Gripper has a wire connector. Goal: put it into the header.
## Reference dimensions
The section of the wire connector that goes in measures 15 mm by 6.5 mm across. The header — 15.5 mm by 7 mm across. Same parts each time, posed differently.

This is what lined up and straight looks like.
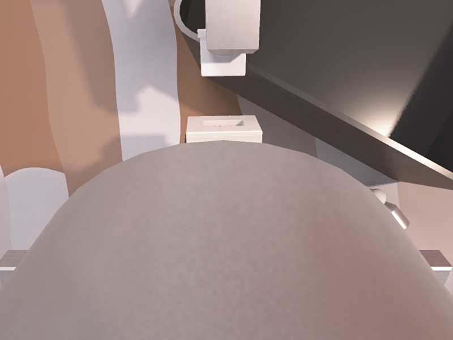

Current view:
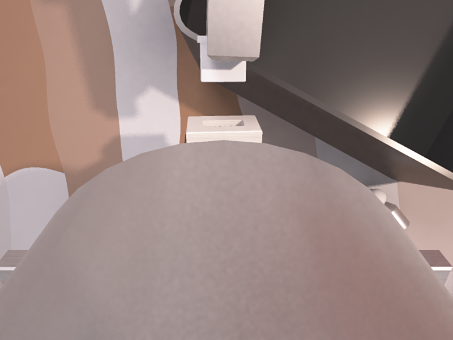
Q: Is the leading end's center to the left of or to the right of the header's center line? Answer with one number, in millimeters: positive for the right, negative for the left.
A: +0.1

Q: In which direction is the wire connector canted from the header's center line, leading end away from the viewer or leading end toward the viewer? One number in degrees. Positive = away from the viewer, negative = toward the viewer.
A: -5

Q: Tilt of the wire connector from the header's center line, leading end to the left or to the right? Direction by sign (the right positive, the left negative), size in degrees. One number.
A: 0

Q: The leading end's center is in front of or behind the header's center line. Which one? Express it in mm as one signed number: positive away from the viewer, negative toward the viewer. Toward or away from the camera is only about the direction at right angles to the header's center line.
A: -2.6
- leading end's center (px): (223, 80)

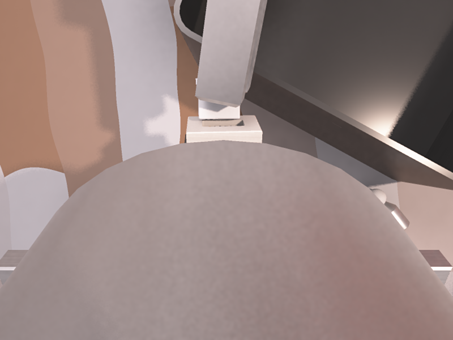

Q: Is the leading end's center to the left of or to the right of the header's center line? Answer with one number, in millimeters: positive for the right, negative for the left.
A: -1.4

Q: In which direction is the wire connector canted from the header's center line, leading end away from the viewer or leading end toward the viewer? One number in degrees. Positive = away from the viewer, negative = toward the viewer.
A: -21

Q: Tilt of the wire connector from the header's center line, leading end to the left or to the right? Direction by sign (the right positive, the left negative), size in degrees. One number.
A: 0

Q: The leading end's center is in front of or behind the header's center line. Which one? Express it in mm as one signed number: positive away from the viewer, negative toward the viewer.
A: +0.9
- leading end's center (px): (219, 119)

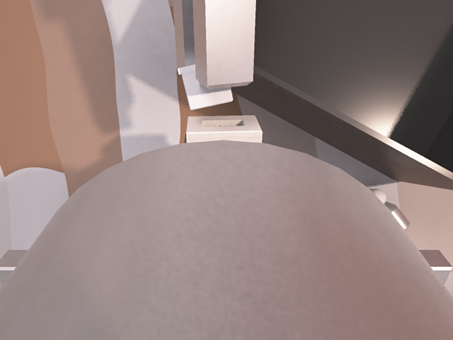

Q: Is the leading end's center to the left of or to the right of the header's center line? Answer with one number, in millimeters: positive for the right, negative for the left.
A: -3.9

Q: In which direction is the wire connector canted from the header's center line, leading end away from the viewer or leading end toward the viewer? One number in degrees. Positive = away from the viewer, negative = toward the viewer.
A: -10

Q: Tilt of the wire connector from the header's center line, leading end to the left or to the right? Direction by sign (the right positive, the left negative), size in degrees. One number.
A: +12

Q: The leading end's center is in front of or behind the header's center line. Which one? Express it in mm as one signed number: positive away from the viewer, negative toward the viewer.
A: -3.8
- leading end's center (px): (212, 104)

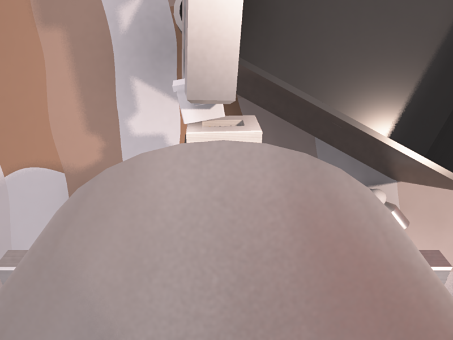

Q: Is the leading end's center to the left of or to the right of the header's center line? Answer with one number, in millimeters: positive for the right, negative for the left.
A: -6.8

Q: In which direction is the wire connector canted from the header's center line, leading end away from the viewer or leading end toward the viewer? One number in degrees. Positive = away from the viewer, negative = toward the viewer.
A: +4

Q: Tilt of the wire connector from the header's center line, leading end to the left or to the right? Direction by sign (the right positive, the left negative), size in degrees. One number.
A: +9

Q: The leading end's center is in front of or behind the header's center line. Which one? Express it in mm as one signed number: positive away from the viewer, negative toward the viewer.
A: -0.9
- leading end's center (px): (204, 117)

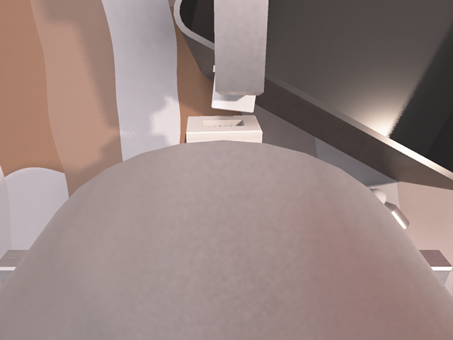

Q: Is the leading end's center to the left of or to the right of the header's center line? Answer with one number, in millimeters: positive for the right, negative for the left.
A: +3.3

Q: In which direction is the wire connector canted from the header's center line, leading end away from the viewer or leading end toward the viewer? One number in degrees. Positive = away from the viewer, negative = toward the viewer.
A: -8

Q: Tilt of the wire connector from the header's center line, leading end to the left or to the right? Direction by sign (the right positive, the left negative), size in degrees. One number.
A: -7
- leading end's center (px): (232, 109)

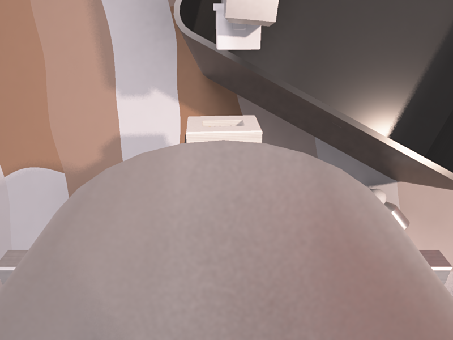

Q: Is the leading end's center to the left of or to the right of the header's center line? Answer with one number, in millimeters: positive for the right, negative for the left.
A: +5.2

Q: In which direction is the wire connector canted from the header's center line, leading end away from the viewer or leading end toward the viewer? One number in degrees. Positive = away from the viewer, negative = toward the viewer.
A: -1

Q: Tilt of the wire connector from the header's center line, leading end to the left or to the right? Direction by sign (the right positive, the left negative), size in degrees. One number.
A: 0

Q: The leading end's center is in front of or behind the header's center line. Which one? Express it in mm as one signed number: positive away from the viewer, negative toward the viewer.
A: +6.0
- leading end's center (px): (237, 48)

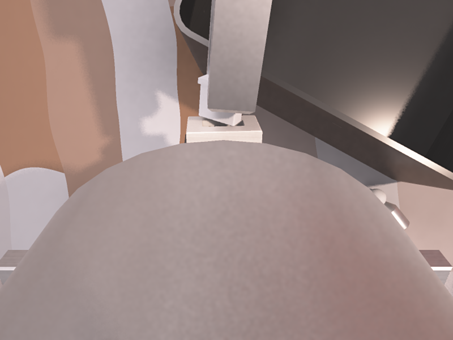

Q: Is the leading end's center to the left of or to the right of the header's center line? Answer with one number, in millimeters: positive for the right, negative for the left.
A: -1.2

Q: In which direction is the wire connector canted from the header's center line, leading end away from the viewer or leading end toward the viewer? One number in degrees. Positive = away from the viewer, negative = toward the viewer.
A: +4

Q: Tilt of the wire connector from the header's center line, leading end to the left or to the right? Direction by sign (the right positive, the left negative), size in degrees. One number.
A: -6

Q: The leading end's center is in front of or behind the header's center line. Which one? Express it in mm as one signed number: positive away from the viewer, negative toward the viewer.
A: +2.1
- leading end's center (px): (219, 118)
